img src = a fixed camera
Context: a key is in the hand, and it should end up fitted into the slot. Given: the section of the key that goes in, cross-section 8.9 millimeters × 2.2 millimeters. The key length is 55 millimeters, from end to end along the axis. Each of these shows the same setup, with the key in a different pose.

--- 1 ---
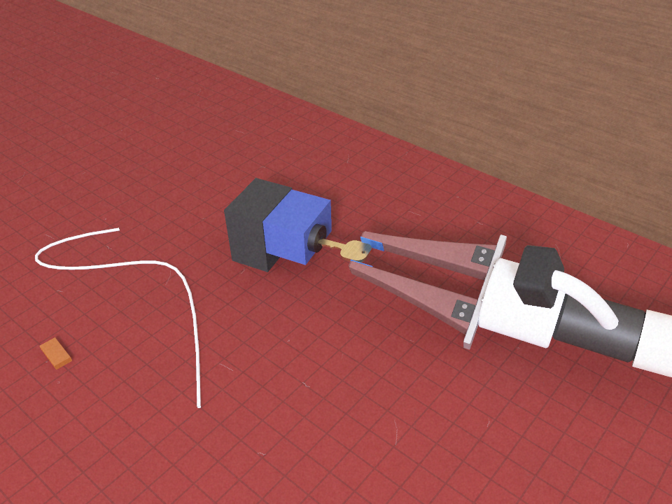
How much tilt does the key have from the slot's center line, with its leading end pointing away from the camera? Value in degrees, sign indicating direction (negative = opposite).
6
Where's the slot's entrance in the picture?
(320, 239)
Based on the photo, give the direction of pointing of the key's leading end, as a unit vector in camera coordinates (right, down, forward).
[-0.87, -0.23, 0.44]

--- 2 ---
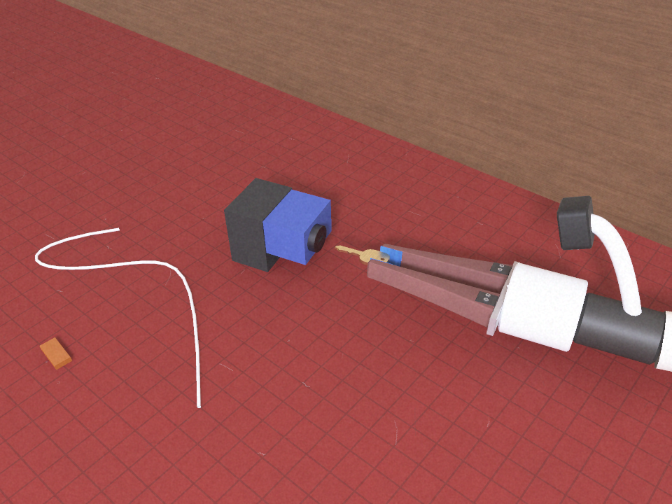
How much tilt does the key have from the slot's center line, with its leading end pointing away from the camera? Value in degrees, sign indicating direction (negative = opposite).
-1
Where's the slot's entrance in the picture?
(320, 239)
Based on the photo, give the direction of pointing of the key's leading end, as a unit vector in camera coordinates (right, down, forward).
[-0.91, -0.26, 0.33]

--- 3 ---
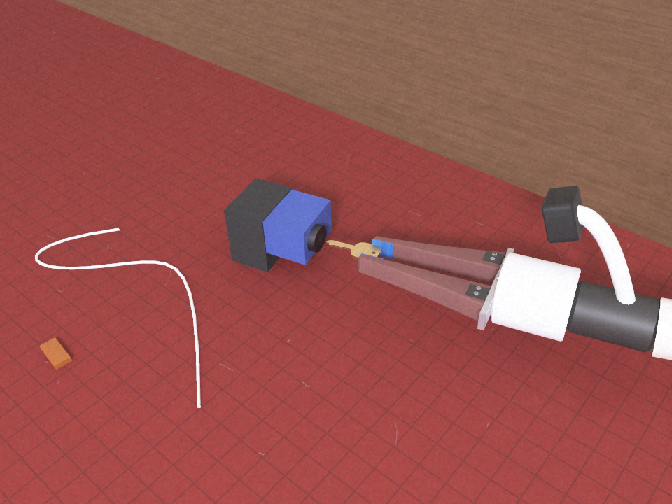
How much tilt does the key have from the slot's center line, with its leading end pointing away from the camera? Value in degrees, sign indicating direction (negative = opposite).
1
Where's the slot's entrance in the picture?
(320, 239)
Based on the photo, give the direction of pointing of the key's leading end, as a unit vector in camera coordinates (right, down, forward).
[-0.91, -0.23, 0.35]

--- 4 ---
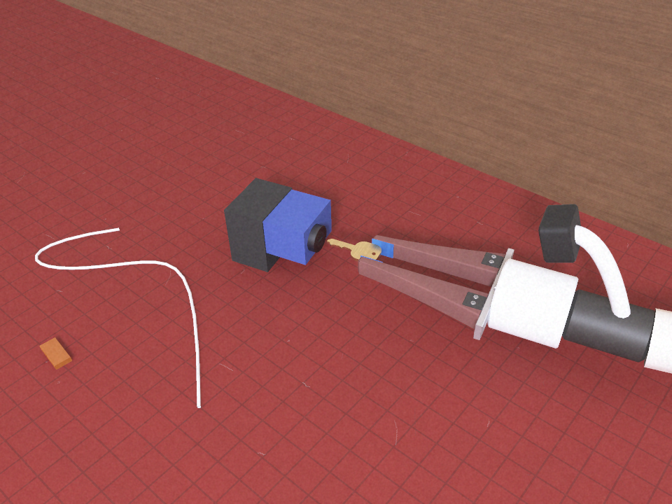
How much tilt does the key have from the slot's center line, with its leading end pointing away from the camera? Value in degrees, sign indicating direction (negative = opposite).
0
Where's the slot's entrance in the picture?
(320, 239)
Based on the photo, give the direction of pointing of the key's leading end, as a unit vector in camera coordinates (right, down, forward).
[-0.90, -0.27, 0.34]

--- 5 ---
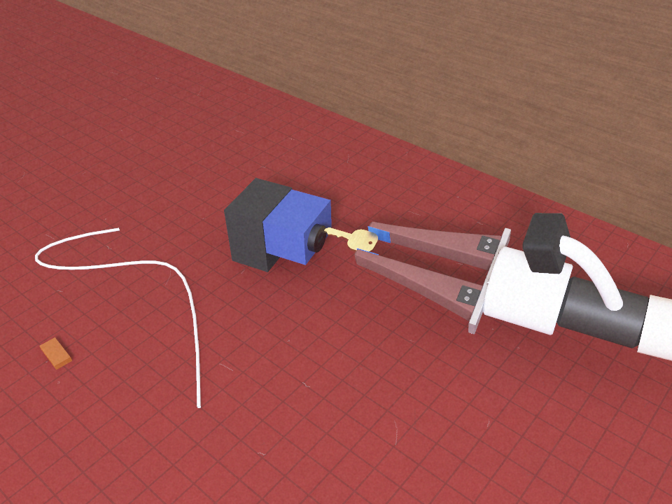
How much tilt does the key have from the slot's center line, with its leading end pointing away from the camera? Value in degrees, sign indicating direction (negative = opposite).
0
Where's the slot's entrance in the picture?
(320, 239)
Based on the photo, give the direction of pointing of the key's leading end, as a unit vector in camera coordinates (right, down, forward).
[-0.90, -0.27, 0.34]
